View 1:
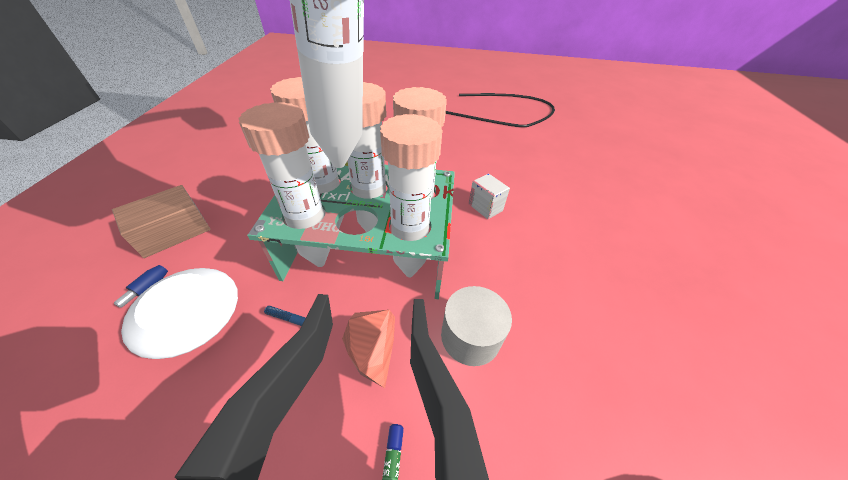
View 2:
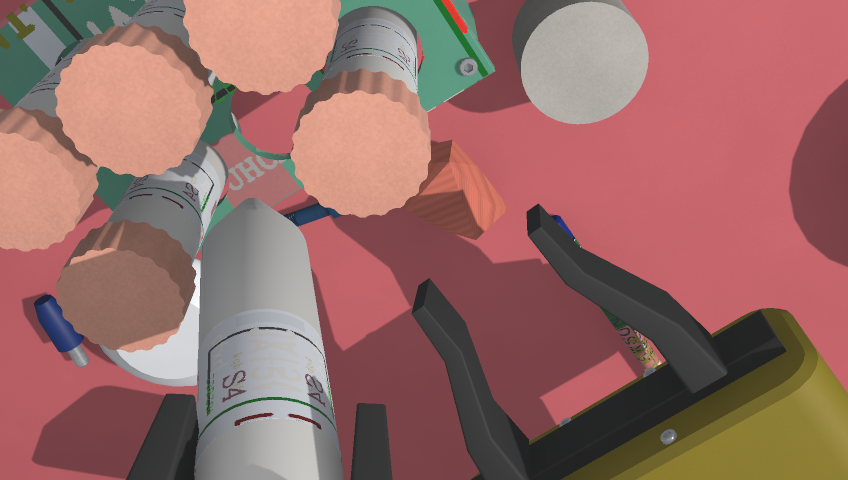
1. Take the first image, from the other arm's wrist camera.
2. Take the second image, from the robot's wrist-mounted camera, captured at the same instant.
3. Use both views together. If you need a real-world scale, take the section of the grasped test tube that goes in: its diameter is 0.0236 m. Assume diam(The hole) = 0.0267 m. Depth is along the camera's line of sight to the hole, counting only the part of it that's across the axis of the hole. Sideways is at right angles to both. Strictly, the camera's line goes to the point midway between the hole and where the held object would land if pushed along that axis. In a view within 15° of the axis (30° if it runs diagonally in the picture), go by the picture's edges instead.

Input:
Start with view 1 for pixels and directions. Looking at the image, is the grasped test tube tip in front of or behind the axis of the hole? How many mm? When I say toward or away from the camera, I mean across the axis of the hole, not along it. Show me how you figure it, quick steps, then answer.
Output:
View 1: leading end at x=338, y=164, hole at x=356, y=219
View 2: leading end at x=251, y=208, hole at x=275, y=117
Let g be the gap along the axis, d the offset away from view 1's camera, and s the offset to the right in view 1
s ≈ -4.5 mm
In view 1 it looks 29.6 mm out along the axis: 0.73 g + 0.69 d + 0.01 s = 29.6
In view 2 it looks 1.9 mm across the axis (right is positive): -0.97 d + 0.22 s = 1.9
Solving: g = 43.4 mm, d = -3.0 mm
So: 3.0 mm in front
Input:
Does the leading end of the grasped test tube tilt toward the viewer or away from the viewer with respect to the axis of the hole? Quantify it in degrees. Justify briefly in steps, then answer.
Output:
If it were straight, the grasped test tube would be seen about 57° from end-on
It's seen about 47° from end-on
Its back end leans 57 - 47 = 10° toward the viewer, so its leading end points away from the viewer
So: 10° away
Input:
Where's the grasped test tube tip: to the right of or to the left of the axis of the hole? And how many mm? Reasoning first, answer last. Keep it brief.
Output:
Leading end at x=338, y=164, hole at x=356, y=219
Gap along the axis ≈ 43.6 mm
Pushed straight in, it lands at x=350, y=223
Its miss has a component of 7.3 px to the left
Scale that way ≈ 1.63 px/mm
Offset = 7.3 / 1.63 = 4.5 mm
So: 4.5 mm left
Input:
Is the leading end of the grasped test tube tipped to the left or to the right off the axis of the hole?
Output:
left
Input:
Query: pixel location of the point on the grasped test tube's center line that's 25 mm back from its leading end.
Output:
x=336, y=122
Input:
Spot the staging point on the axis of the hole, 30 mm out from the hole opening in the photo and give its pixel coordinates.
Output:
x=350, y=180
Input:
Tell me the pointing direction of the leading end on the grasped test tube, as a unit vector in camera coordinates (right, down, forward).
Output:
[-0.17, 0.55, 0.82]
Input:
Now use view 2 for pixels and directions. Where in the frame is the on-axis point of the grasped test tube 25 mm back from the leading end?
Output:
x=255, y=264
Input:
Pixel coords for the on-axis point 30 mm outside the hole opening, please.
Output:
x=259, y=164
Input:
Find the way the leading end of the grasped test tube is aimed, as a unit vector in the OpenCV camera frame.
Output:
[-0.20, -0.53, 0.83]
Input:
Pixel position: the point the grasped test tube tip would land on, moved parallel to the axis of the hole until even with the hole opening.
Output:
x=276, y=134
